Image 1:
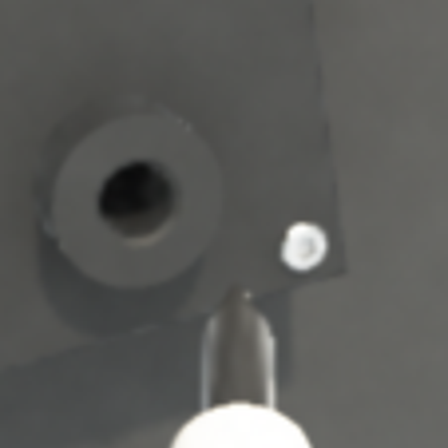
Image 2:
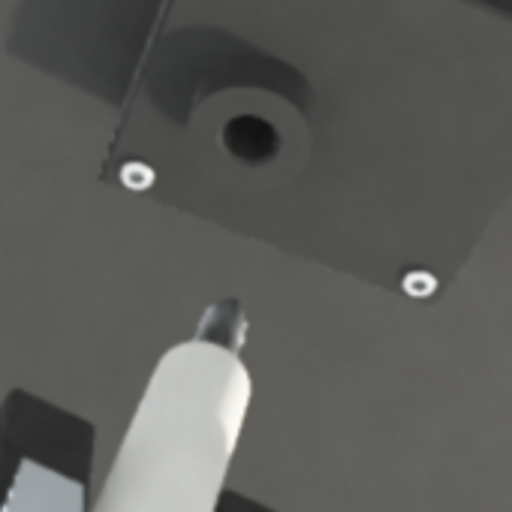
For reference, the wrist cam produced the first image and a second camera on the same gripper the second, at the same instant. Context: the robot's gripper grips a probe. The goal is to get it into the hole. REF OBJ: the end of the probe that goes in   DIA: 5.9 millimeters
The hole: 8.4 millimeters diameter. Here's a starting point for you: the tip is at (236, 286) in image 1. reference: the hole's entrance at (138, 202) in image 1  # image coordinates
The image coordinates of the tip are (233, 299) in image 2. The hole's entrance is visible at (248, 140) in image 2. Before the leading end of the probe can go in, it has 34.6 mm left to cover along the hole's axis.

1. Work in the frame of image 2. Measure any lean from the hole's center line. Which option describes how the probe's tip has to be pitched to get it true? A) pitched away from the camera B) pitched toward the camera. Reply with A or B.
B
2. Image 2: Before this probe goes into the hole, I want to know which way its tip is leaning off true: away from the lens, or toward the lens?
Away from the lens
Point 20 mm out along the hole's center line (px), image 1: (197, 262)
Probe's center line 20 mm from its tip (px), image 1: (238, 409)
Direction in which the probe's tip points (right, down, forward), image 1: [0.00, -0.61, 0.79]
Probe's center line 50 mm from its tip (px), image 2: (169, 470)
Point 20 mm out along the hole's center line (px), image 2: (229, 226)
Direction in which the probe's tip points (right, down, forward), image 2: [0.18, -0.45, 0.87]
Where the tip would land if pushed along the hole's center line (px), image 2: (267, 143)
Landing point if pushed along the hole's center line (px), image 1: (128, 180)
